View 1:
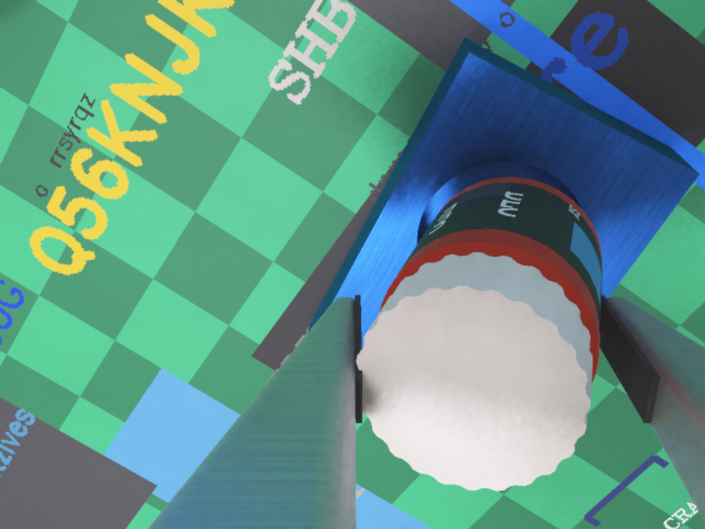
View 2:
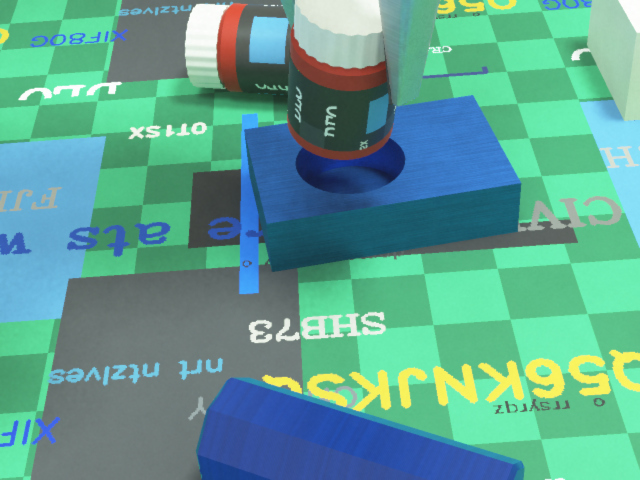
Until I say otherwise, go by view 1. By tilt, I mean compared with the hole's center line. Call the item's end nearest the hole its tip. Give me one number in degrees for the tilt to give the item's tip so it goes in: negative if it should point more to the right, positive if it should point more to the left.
+12°
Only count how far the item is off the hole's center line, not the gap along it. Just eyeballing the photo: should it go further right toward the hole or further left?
It should go further left.
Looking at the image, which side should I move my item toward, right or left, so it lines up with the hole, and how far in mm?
Left, 1.5 mm
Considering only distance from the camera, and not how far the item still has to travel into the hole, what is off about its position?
It is too close to the camera
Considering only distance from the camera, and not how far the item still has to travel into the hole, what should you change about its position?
Move it farther from the camera
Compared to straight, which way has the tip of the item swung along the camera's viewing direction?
Away from the camera
